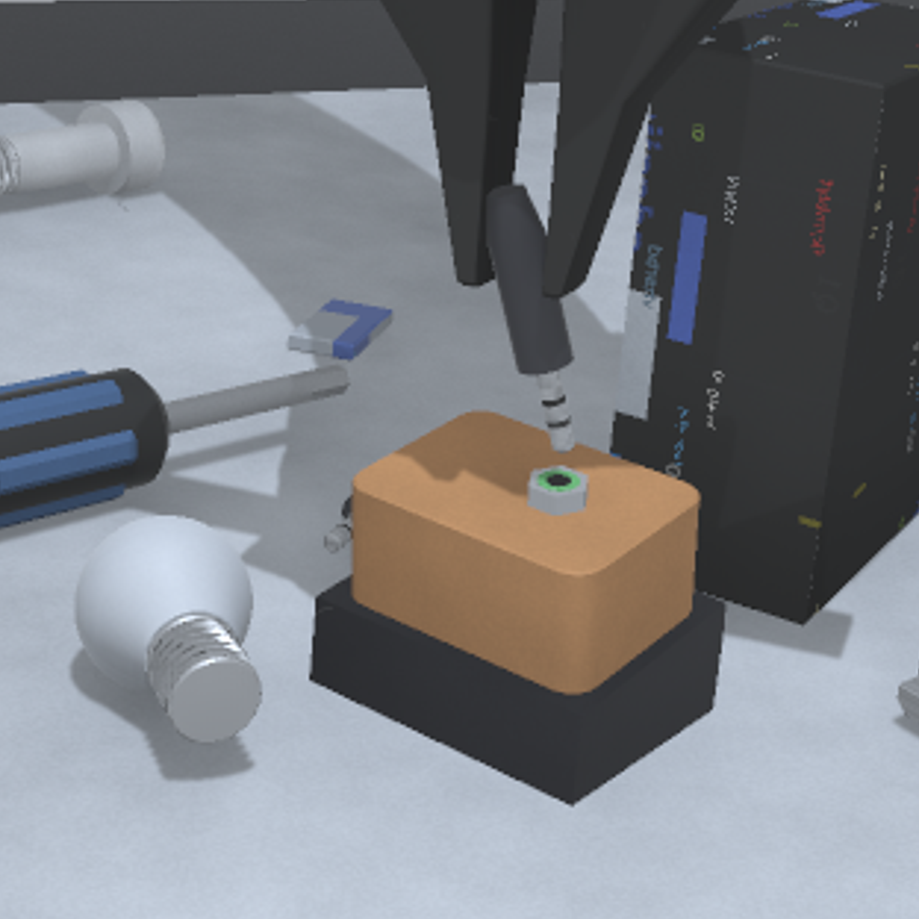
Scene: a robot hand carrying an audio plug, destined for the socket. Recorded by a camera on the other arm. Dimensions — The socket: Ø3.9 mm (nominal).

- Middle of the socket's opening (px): (558, 480)
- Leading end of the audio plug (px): (564, 449)
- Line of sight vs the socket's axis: 62°
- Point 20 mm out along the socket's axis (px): (563, 360)
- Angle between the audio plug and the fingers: 20°
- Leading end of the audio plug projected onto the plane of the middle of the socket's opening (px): (563, 484)
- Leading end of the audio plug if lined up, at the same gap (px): (560, 446)
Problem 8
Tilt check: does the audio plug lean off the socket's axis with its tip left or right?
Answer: Right
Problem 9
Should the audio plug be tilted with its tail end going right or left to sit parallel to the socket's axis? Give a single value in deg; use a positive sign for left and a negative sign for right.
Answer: -14
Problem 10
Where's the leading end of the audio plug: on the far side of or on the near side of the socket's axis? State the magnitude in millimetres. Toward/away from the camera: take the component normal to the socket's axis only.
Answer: Near side, 1.0 mm
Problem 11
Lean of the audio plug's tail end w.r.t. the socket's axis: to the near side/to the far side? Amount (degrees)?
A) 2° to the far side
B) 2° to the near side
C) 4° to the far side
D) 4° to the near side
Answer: C
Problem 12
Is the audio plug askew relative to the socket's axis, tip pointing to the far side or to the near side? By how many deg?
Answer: Near side, 4°
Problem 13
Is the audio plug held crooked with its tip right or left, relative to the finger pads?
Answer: Right
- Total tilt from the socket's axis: 15°
